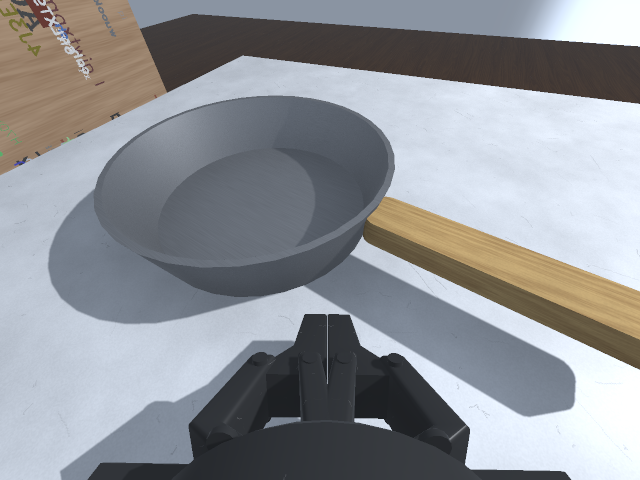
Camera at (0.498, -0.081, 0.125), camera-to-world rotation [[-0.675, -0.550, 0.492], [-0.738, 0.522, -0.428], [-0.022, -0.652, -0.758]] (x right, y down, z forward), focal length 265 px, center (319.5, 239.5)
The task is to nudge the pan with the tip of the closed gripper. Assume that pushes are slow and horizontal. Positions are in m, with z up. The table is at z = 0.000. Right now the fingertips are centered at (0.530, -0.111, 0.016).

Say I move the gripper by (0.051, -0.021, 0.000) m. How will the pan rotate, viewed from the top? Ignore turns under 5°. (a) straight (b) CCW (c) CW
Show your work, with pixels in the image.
The push goes from (327, 330) to (290, 238).
In the image, it goes mostly up.
The center of mass is at (270, 194).
The push's line passes through the center of mass.
Pushing up, through the center of mass, slides it with almost no turn.
Answer: a
